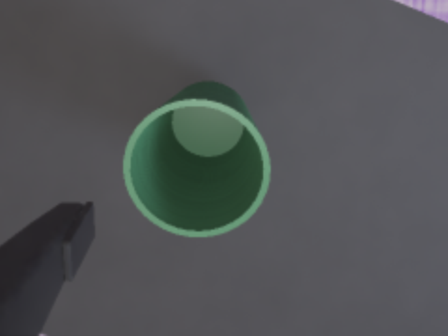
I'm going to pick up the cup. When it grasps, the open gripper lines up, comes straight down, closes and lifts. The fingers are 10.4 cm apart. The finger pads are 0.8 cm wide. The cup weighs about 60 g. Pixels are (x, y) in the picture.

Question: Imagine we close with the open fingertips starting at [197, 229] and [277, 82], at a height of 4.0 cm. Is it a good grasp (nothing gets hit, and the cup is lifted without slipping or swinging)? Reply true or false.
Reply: true
